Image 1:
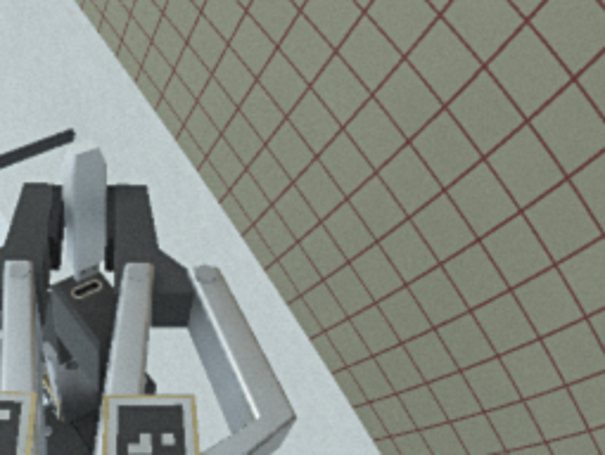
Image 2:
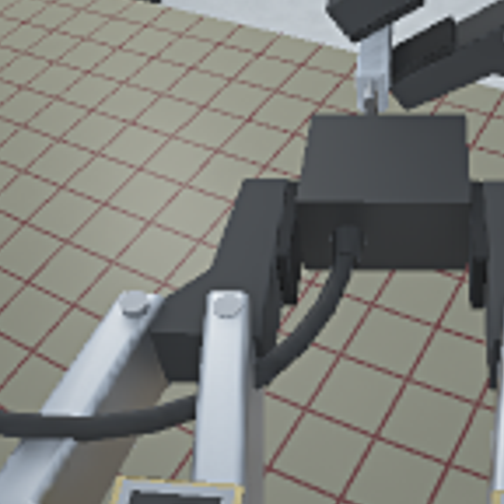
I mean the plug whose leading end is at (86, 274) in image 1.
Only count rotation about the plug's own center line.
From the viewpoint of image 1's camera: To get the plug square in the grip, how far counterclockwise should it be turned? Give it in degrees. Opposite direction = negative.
-31
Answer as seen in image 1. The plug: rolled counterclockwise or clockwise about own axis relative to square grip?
counterclockwise
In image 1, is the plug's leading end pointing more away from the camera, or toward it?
away
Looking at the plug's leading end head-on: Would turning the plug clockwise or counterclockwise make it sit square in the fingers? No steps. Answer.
counterclockwise
